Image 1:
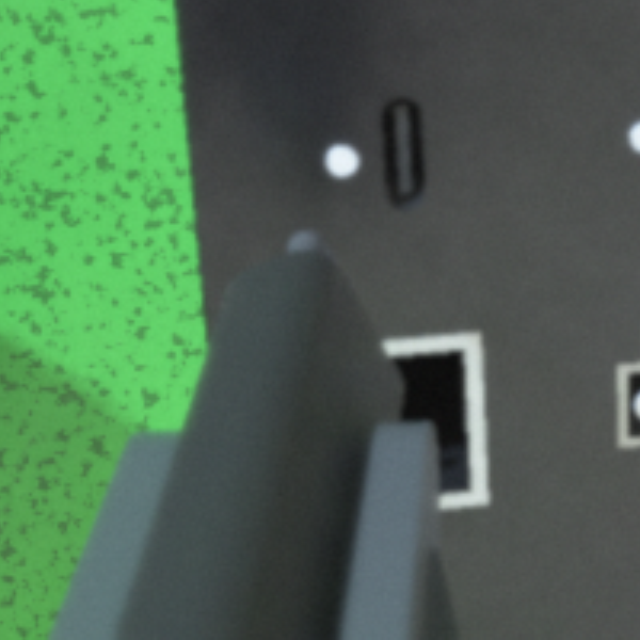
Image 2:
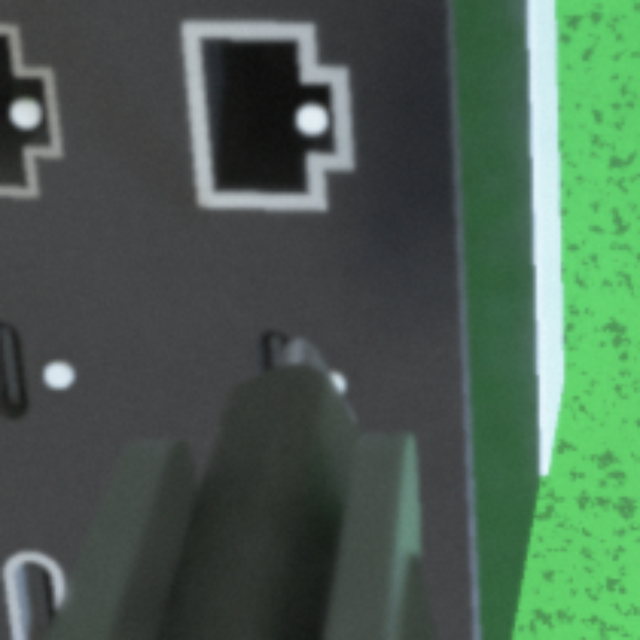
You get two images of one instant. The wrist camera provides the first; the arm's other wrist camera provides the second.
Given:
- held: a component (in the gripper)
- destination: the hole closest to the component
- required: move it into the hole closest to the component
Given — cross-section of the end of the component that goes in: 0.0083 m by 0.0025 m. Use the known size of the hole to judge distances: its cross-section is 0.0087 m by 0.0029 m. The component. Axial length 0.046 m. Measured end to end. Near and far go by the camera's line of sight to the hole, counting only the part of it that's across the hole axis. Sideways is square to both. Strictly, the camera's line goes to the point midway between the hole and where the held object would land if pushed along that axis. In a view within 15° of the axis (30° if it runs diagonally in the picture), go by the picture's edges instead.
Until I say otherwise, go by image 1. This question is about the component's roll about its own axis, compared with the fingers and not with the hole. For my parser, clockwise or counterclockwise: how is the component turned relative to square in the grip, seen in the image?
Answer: counterclockwise

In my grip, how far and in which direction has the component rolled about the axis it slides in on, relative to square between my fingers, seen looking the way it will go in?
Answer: 23° counterclockwise

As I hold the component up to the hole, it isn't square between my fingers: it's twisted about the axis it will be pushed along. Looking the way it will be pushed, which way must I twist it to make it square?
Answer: Clockwise

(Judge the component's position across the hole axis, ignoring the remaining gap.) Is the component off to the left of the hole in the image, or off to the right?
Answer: It's off to the left.

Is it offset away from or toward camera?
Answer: Away

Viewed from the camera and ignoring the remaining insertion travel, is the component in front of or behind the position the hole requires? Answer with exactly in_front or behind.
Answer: behind

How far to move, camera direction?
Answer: 5.0 mm toward the camera.

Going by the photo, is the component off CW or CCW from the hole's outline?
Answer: It's off 23° CCW.

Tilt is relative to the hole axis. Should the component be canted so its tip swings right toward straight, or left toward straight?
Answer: Left

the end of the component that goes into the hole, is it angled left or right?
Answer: right

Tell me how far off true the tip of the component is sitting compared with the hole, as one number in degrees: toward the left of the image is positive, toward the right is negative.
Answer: -7°
